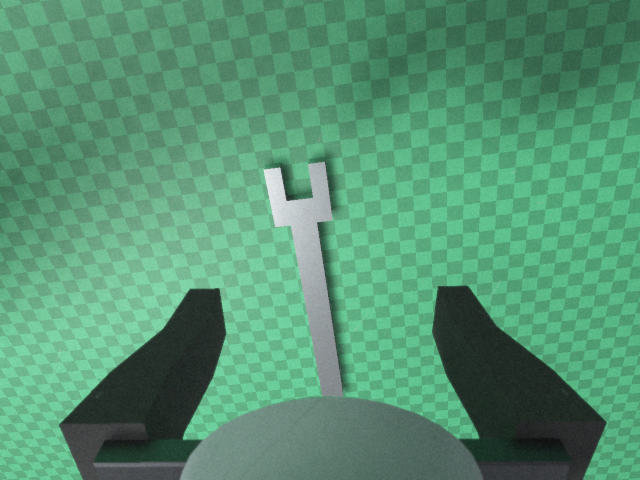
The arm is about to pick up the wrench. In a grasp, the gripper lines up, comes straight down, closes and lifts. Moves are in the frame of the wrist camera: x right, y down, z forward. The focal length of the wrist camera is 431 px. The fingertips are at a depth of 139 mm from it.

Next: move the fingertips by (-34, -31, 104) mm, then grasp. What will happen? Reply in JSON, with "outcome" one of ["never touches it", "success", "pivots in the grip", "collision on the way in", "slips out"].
{"outcome": "collision on the way in"}

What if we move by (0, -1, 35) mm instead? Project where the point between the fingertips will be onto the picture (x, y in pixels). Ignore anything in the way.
(326, 294)

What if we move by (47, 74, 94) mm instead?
(412, 420)

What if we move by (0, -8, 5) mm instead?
(328, 285)

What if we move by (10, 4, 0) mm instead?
(358, 323)
